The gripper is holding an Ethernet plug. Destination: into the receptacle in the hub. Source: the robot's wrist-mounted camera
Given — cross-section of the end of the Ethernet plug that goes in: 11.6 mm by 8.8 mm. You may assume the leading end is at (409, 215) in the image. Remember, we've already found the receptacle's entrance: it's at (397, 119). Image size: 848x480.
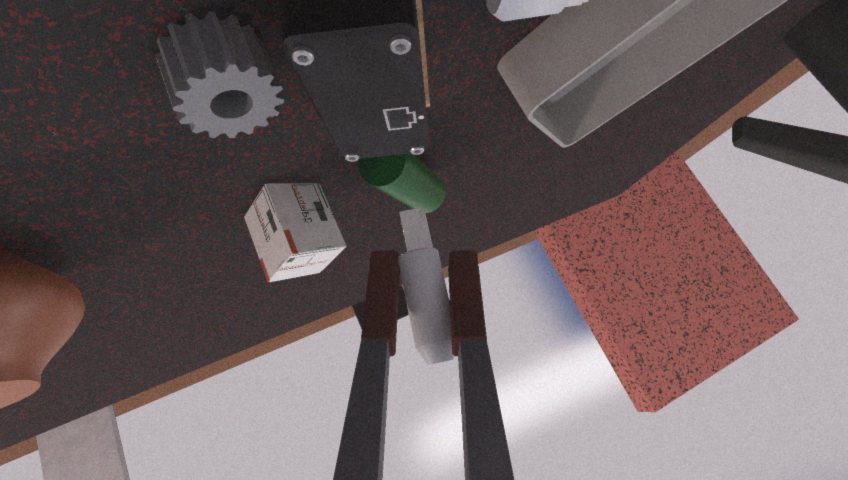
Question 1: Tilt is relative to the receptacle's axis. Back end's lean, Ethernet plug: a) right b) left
a
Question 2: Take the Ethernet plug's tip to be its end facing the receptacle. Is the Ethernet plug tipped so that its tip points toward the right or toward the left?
Its tip points toward the left.
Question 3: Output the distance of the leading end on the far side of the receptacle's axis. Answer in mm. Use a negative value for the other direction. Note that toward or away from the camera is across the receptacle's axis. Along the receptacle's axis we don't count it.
4
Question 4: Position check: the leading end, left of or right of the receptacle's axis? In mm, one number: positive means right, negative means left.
1
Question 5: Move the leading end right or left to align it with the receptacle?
Left
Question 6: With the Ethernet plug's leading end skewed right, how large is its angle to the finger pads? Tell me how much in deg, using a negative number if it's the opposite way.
-11.8
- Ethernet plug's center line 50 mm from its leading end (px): (439, 358)
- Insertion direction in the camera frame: [-0.09, -0.96, 0.27]
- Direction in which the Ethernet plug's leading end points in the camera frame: [-0.20, -0.94, 0.28]
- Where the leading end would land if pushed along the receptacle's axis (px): (402, 125)
